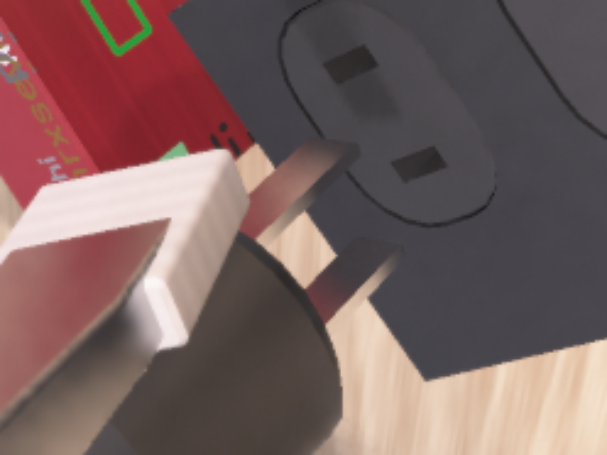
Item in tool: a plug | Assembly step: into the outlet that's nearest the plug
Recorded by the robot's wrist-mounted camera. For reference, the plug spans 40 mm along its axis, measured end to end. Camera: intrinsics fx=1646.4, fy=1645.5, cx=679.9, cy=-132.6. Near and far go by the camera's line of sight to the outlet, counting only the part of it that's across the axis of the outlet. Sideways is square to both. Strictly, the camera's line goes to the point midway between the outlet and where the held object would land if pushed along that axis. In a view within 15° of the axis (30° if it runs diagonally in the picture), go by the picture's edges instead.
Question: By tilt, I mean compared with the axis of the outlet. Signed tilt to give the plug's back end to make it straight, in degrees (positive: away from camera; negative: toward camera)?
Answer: -4°
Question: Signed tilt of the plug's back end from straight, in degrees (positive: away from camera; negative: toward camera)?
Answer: +4°
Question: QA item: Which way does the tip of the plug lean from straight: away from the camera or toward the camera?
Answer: The tip leans 4° toward the camera.
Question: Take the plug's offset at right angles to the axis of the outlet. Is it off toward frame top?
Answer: No
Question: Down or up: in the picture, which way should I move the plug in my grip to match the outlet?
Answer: up
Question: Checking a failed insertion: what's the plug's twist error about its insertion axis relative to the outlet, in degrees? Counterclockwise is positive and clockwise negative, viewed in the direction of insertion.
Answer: -21°
